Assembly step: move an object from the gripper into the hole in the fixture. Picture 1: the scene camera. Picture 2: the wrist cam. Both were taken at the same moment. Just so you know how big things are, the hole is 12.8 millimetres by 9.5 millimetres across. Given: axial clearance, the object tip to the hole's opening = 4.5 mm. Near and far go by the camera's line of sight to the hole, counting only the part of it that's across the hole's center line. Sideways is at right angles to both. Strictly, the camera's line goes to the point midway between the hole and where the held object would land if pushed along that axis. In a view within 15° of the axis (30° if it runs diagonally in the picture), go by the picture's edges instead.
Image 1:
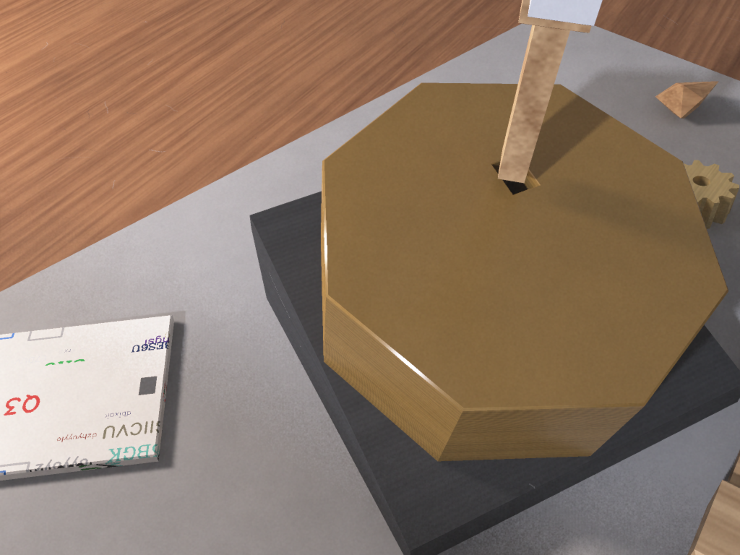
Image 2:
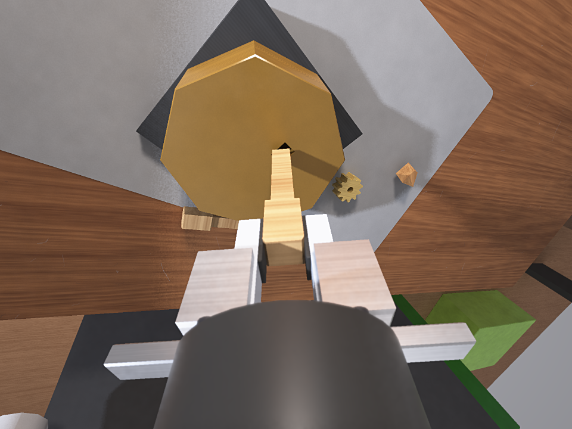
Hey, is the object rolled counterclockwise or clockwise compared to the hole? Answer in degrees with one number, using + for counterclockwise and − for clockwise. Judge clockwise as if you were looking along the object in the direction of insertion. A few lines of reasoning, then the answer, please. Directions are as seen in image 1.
Across its tip, its midline runs from (501,164) to (524,168)
Matched to the hole, that would run from (502,170) to (523,162)
So it's rolled about 38° clockwise
Answer: -38
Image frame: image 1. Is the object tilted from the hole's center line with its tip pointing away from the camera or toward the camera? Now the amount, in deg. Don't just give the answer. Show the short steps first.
If it were straight, the object would be seen about 42° from end-on
It's seen about 37° from end-on
Its tail end leans 42 - 37 = 5° toward the camera, so its tip points away from the camera
Answer: Away, 5°
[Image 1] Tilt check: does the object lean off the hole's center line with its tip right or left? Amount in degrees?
Right, 3°
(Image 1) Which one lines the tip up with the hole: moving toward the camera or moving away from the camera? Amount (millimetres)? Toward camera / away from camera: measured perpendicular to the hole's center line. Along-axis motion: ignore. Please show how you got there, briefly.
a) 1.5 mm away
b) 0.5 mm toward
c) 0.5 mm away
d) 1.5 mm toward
Image 1: tip at (512,166), hole at (515,174)
Image 2: tip at (281,154), hole at (282,153)
Let g be the gap along the axis, d the offset away from image 1's camera, and s the offset to the right in image 1
s ≈ -1.5 mm
In image 1 it looks 1.9 mm out along the axis: 0.67 g + 0.75 d = 1.9
In image 2 it looks -1.0 mm across the axis (right is positive): 0.96 d - 0.27 s = -1.0
Solving: g = 4.5 mm, d = -1.5 mm
Answer: a
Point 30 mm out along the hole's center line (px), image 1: (541,104)
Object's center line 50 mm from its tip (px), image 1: (546,43)
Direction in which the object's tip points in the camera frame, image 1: [0.01, 0.46, 0.89]
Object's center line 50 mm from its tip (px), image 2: (282,198)
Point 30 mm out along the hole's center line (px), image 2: (287,178)
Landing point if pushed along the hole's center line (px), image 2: (280,151)
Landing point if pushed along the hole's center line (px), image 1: (509,176)
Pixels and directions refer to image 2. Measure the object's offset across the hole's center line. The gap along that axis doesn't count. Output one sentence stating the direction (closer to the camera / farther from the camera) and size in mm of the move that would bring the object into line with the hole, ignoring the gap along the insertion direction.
Move it 1.9 mm farther from the camera.
